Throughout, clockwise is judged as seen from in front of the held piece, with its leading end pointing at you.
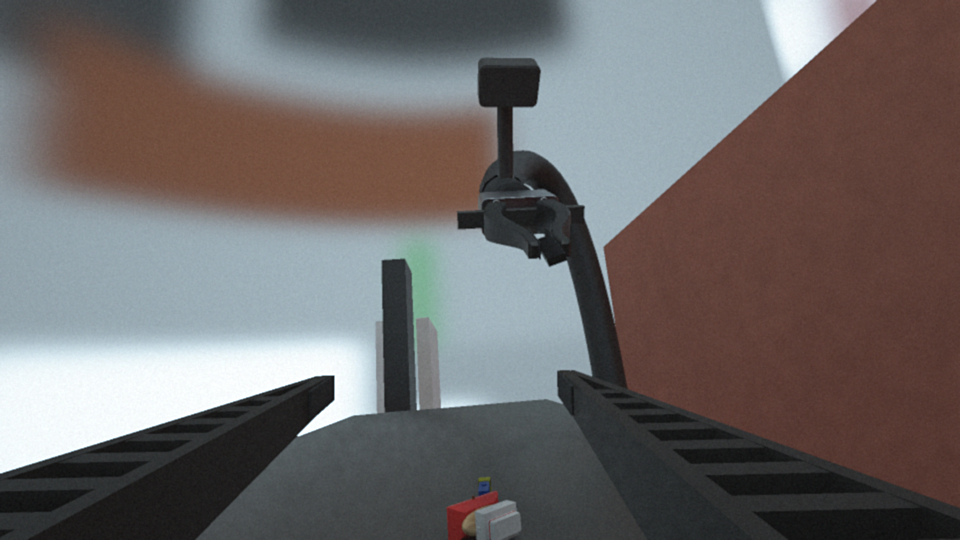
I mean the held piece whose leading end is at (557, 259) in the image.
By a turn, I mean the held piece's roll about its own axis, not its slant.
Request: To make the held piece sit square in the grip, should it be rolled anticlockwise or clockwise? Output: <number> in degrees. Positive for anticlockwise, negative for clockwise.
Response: -18
